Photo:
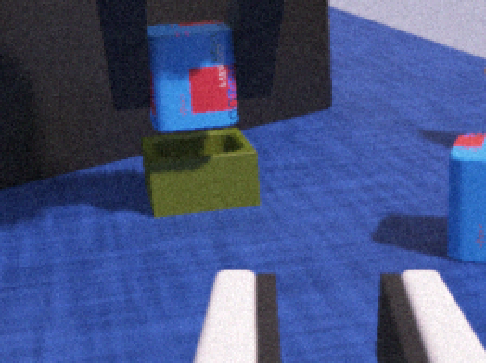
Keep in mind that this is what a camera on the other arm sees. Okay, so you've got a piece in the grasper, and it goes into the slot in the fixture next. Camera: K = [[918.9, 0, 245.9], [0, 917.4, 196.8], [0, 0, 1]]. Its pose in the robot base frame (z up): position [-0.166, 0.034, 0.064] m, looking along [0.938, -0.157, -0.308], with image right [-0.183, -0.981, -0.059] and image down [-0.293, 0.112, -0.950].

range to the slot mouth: 26.6 cm
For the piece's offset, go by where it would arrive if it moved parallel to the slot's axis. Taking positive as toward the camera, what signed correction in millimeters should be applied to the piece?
-14.6 mm
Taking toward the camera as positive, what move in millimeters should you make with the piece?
-14.6 mm
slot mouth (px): (196, 144)
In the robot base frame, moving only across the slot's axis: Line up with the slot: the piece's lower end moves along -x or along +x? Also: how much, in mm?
14.5 mm +x
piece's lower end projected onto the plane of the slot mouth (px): (196, 157)
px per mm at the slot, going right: 3.5
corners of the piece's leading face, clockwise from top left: (151, 116), (226, 108), (238, 125), (157, 133)
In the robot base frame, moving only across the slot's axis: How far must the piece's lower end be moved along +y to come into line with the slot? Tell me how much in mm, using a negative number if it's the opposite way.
-1.9
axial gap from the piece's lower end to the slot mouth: 10.3 mm
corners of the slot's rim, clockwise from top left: (151, 138), (230, 130), (244, 149), (159, 158)
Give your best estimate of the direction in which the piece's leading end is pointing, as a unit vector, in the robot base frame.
[0.00, 0.00, -1.00]
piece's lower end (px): (193, 120)
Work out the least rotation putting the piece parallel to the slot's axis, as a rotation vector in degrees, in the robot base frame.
[0, 0, 0]
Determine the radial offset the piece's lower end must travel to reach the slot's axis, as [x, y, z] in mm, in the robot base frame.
[14.5, -1.9, 0.0]
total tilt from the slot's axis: 0°
